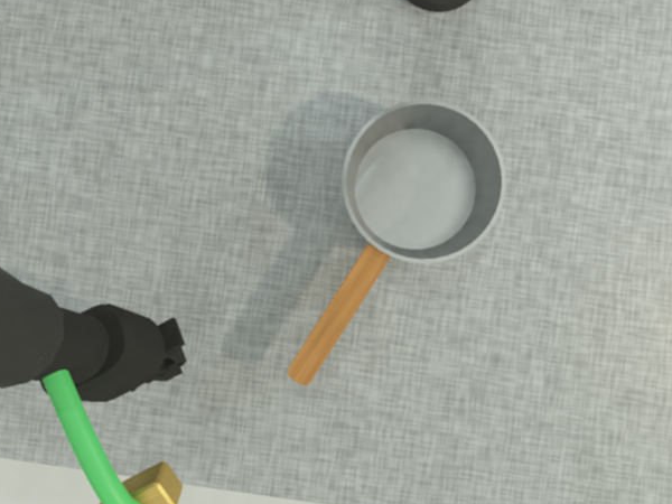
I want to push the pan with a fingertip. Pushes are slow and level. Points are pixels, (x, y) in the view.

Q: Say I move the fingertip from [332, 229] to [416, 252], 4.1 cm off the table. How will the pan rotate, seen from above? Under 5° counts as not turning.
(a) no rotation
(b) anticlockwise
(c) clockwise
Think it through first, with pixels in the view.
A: In the view, it goes mostly right.
The center of mass is at [412, 195]. Projected to the push's height, it's at [415, 192].
The push's line passes below the center of mass.
Pushing right, below the center of mass, turns it counterclockwise.
Answer: b
